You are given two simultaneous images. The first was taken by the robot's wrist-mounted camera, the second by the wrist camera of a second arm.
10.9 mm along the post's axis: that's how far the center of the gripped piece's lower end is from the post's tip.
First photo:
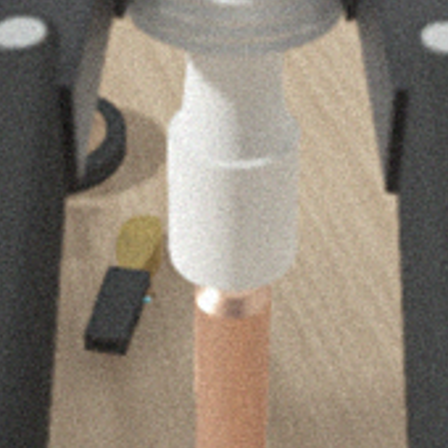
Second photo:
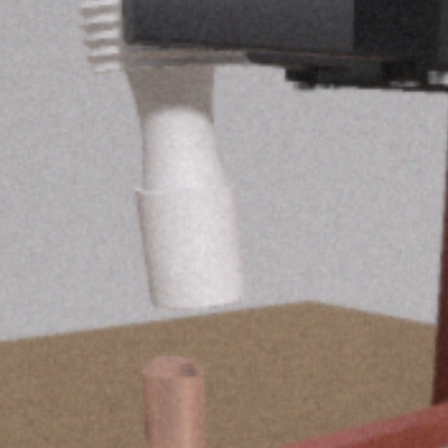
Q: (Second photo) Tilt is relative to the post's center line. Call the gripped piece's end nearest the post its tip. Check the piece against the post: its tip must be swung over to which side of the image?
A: Left
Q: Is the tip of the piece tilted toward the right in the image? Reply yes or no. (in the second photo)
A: yes
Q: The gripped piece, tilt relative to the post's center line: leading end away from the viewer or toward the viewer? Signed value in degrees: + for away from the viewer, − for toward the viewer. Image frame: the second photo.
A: 1
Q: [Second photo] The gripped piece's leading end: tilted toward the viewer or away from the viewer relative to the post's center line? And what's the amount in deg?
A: away, 1 degree
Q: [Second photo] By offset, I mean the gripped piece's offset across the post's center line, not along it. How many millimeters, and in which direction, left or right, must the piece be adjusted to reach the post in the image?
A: 5 mm, left
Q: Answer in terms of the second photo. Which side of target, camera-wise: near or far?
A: Far.
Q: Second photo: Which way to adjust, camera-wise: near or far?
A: Near.
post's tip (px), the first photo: (233, 278)
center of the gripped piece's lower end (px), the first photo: (233, 249)
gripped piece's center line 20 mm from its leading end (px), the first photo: (234, 125)
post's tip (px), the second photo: (172, 360)
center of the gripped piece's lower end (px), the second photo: (199, 299)
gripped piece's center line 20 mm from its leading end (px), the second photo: (184, 182)
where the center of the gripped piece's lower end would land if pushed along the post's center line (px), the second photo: (201, 359)
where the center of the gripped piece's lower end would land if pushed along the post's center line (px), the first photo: (232, 307)
